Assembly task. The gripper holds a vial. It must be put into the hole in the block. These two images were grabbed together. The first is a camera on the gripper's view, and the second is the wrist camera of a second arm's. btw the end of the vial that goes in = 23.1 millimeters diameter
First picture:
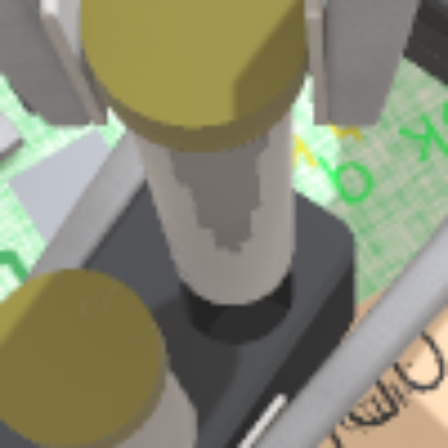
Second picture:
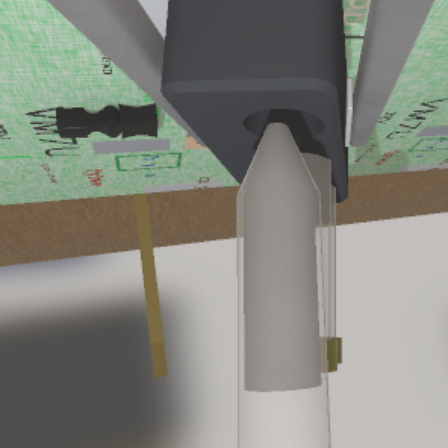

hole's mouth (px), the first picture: (236, 287)
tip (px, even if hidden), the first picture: (236, 271)
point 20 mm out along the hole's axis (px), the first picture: (228, 262)
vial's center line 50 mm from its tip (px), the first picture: (225, 203)
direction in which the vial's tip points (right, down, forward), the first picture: [-0.04, 0.24, 0.97]
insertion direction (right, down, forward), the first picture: [0.00, 0.26, 0.97]
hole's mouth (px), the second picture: (284, 126)
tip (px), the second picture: (277, 126)
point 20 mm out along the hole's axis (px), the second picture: (282, 191)
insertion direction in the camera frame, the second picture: [0.00, -0.97, 0.22]
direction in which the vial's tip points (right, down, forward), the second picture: [-0.05, -0.97, 0.23]
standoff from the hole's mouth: 1.3 mm
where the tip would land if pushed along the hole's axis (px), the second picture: (277, 122)
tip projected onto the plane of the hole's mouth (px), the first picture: (237, 273)
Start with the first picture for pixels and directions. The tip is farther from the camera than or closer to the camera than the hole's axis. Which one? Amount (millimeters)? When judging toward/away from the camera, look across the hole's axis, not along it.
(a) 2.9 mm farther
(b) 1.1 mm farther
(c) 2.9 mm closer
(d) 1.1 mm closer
a
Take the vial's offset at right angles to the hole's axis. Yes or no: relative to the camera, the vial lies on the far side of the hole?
Yes
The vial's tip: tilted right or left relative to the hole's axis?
left
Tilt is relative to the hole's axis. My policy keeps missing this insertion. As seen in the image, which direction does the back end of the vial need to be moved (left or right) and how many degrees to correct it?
Left, 2 degrees
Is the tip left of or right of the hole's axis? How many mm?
right, 1.0 mm
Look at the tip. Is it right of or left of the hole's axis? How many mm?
right, 1.0 mm
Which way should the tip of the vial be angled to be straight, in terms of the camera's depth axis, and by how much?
Toward the camera, 2°
